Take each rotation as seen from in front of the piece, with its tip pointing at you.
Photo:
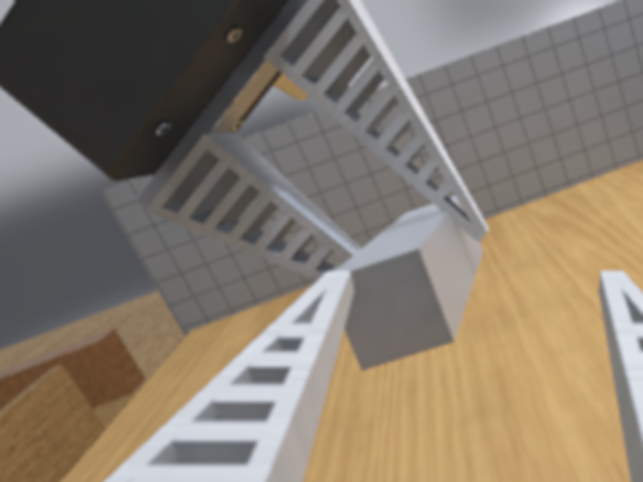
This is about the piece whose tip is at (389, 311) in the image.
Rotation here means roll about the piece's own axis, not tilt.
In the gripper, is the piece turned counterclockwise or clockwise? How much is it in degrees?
clockwise, 28 deg

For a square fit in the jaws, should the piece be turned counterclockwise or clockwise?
counterclockwise

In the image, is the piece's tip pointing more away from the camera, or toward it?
toward
